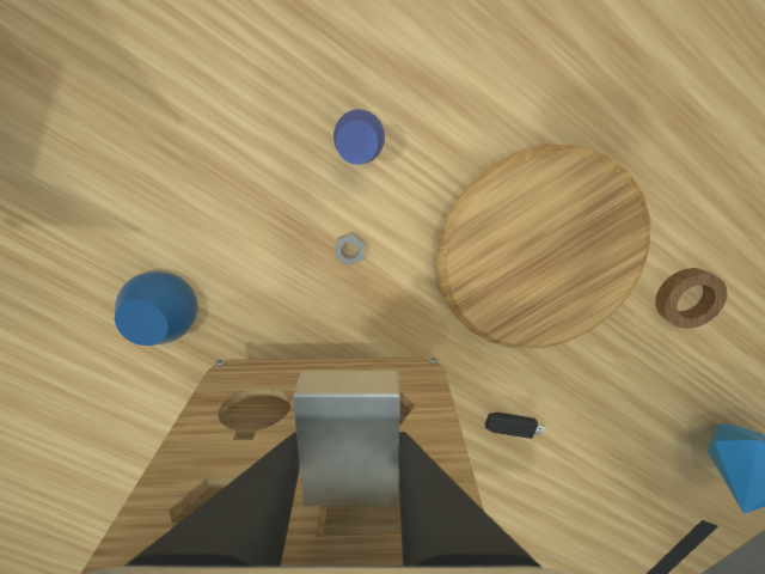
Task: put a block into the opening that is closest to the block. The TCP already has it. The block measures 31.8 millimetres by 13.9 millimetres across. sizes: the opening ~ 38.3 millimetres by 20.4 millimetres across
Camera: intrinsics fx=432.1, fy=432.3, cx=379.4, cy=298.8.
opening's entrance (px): [376, 506]
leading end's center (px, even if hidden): [351, 490]
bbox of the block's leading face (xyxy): [305, 477, 395, 505]
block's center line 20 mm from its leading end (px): [350, 446]
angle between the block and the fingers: 89°
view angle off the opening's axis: 41°
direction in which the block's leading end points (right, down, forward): [0.00, 0.91, 0.40]
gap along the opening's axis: 11.3 mm
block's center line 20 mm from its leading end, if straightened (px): [350, 446]
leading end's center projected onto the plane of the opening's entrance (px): [352, 513]
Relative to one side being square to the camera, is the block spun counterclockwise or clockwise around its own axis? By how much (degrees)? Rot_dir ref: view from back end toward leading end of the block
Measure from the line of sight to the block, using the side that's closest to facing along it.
5° clockwise
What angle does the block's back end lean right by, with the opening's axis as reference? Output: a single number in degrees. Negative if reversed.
0
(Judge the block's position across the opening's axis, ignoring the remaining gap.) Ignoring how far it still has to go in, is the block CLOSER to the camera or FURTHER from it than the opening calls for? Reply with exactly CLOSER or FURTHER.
CLOSER
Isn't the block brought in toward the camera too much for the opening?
Yes
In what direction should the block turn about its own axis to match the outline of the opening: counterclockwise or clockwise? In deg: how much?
1° counterclockwise
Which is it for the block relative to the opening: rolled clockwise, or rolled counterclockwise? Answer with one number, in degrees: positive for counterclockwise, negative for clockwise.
-1
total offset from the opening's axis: 9.2 mm
